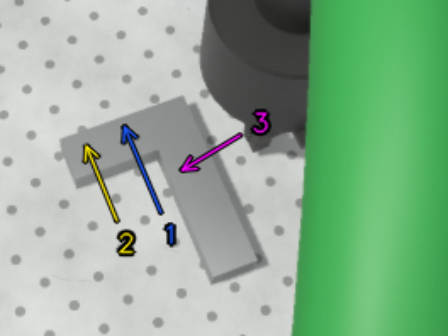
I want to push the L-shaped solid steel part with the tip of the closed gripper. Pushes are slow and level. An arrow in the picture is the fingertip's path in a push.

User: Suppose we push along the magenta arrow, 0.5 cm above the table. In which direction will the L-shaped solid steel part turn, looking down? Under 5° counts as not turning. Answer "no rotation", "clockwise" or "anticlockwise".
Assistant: no rotation

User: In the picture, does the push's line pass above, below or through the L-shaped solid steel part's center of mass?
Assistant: Through it

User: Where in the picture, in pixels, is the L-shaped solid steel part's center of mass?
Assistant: (168, 175)

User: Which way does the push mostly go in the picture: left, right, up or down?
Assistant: left

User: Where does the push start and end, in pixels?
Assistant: From (240, 135) to (182, 169)
